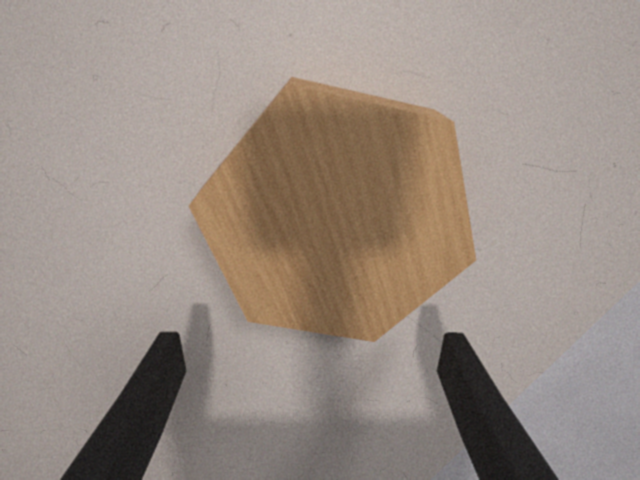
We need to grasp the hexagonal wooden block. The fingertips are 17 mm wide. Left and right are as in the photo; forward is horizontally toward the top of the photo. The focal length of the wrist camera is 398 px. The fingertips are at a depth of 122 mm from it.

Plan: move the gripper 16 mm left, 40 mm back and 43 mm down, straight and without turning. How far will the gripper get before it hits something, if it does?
About 49 mm

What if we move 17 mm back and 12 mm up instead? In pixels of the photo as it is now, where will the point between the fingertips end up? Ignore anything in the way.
(312, 425)
